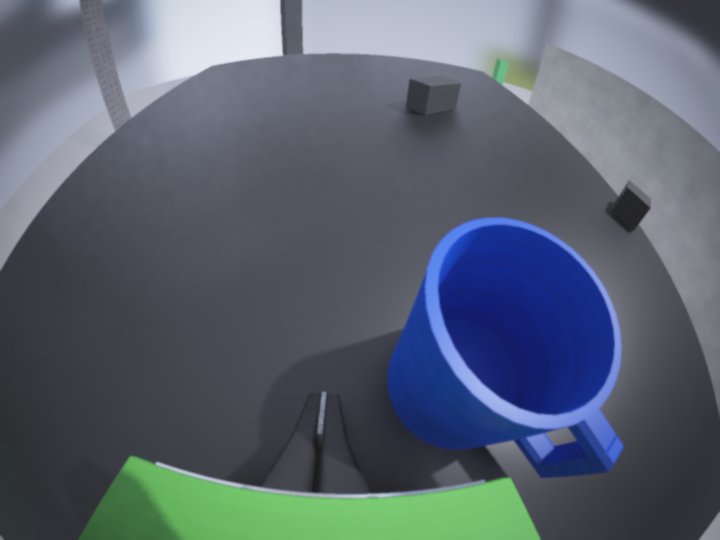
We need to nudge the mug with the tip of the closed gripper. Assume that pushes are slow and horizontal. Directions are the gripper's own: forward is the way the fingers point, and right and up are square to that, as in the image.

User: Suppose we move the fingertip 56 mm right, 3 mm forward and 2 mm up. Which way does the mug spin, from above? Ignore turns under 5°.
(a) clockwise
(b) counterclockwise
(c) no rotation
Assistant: c
